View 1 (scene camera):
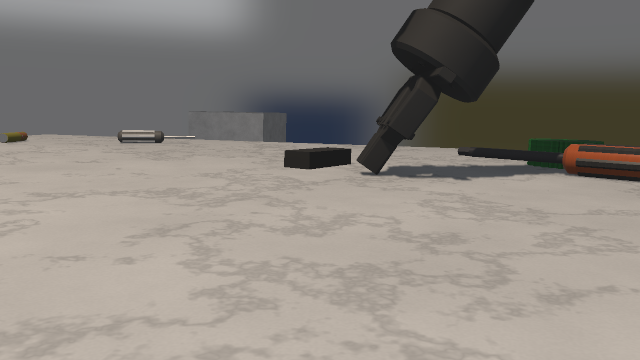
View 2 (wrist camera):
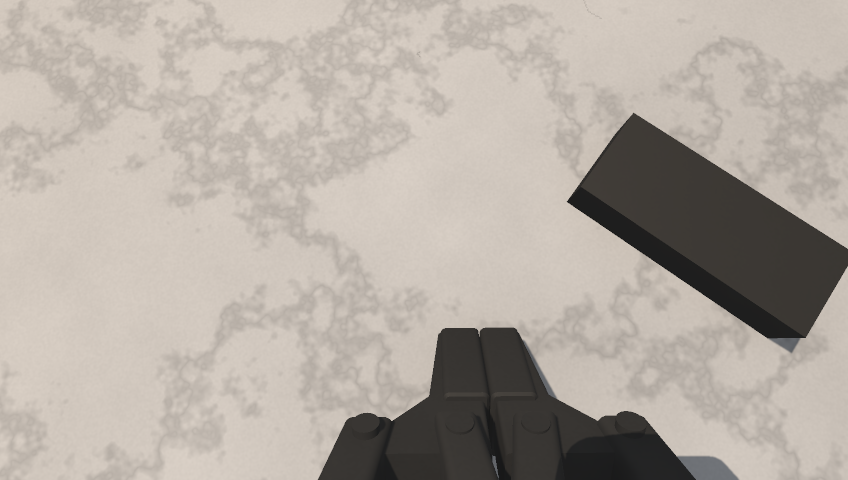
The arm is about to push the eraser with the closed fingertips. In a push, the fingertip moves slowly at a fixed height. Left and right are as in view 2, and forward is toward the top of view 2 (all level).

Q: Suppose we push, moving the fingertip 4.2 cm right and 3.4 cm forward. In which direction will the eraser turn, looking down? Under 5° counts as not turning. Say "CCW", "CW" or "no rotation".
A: CW
